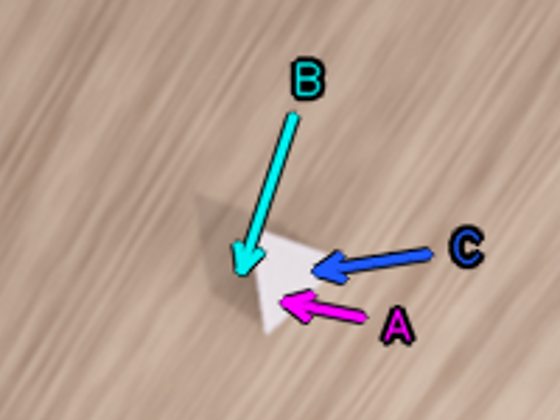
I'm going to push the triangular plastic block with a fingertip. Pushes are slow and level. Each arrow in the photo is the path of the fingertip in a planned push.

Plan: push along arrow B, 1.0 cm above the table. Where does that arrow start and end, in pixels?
From [293, 116] to [241, 270]

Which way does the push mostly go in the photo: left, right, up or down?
down

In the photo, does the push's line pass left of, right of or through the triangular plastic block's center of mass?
Left of it

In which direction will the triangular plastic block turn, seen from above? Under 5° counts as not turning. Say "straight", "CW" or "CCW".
CCW
